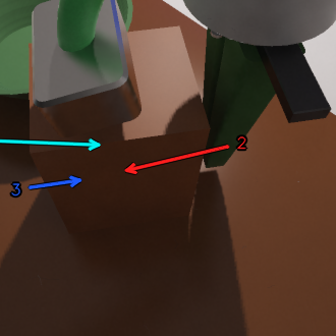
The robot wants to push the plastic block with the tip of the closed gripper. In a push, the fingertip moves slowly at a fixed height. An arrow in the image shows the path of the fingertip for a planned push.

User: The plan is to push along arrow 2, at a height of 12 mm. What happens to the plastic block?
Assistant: It slides along with almost no turn.
